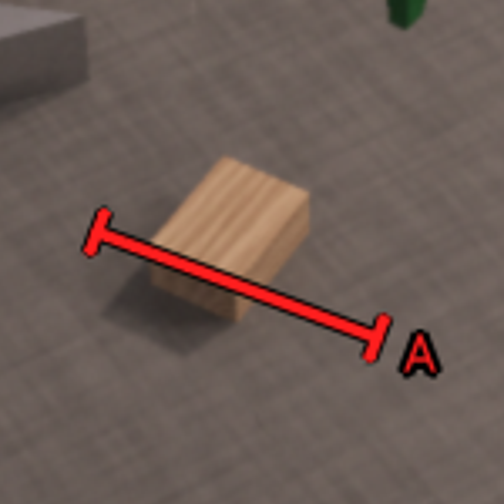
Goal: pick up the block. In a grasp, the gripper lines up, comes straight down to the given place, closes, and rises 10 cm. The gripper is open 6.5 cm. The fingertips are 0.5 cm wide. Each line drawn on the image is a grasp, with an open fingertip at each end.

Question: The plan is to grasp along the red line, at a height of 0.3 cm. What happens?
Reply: It's held firmly, and lifts cleanly.
